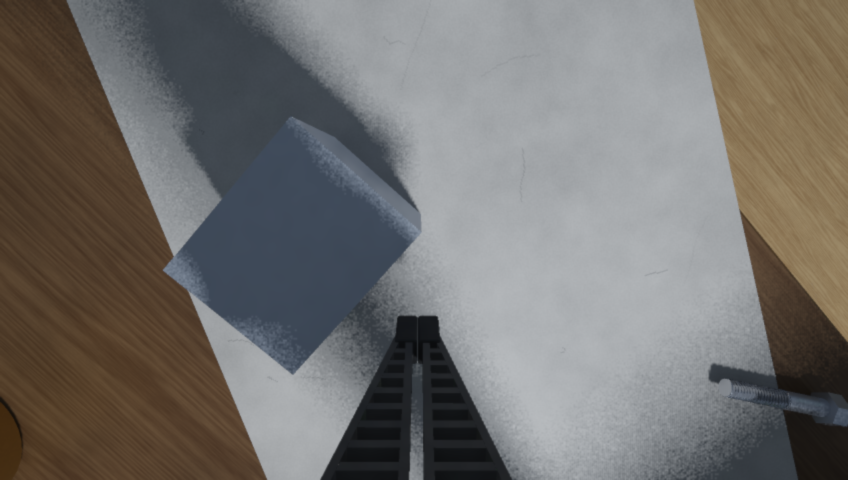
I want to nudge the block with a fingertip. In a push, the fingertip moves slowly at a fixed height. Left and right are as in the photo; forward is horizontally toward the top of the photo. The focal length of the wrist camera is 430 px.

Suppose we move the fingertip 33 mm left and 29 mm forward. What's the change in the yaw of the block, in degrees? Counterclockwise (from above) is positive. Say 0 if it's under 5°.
0

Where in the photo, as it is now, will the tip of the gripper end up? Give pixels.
(340, 261)

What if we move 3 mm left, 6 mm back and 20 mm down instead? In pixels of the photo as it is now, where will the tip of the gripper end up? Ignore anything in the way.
(411, 324)

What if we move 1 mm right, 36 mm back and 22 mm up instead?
(421, 433)

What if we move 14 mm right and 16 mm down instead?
(448, 315)

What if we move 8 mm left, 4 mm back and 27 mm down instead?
(402, 316)
